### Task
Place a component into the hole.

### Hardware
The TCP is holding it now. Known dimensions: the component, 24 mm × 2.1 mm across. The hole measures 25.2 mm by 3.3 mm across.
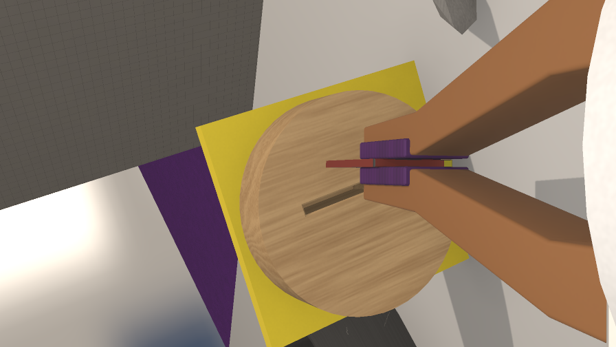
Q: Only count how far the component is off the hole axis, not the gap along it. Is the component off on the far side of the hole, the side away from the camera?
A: Yes
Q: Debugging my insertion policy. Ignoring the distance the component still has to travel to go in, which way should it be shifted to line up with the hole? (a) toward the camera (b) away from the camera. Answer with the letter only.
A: a
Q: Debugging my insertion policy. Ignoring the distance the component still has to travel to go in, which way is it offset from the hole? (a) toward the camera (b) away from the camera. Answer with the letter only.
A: b
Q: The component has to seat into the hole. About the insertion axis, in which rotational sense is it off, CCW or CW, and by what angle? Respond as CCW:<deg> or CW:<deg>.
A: CW:19
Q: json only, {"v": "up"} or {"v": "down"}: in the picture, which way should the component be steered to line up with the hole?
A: {"v": "down"}
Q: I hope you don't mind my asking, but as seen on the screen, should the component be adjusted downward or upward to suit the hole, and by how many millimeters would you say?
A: Downward, 10.5 mm
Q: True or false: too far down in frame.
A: False
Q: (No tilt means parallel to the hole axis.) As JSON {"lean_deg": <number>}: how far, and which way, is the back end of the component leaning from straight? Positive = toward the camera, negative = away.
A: {"lean_deg": 2}
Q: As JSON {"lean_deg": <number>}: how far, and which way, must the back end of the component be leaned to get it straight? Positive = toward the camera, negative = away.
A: {"lean_deg": -2}
